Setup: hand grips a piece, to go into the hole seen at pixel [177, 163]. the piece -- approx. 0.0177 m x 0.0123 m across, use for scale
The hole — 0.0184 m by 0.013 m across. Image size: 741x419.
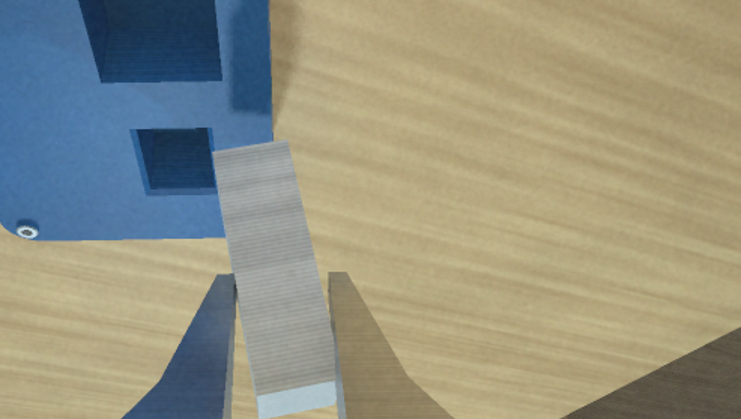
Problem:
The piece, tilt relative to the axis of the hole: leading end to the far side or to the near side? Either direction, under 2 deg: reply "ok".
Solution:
near side
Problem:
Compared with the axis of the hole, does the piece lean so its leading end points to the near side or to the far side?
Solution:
near side
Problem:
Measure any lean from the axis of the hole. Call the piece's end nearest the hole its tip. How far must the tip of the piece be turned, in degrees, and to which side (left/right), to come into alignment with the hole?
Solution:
11 degrees, right
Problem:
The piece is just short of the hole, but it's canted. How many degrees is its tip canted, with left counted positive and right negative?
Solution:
+11°
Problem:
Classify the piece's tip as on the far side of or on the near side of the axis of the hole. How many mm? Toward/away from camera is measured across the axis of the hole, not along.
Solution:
13.4 mm to the near side
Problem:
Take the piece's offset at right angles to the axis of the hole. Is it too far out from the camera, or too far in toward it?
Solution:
Too far in toward the camera, 13.4 mm.
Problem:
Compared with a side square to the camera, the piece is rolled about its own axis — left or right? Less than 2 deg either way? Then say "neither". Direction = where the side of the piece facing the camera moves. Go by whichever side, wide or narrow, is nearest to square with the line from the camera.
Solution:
right
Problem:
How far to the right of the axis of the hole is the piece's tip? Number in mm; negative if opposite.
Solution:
13.4
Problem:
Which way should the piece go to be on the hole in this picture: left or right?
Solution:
left
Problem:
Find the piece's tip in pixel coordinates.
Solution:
[251, 171]
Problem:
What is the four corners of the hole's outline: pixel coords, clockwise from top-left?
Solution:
[135, 132], [207, 131], [214, 191], [150, 192]
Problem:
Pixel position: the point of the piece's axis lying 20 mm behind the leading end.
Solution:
[273, 279]
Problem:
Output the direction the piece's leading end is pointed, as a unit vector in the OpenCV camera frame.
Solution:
[-0.20, -0.88, 0.42]
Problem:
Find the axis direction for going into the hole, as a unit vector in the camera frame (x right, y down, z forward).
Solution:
[-0.02, -0.81, 0.59]
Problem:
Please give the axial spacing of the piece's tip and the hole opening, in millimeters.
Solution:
11.6
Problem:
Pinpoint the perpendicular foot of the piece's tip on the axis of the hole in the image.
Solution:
[173, 213]
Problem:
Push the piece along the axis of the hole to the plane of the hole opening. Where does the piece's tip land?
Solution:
[251, 120]
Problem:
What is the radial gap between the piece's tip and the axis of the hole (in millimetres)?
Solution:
19.0
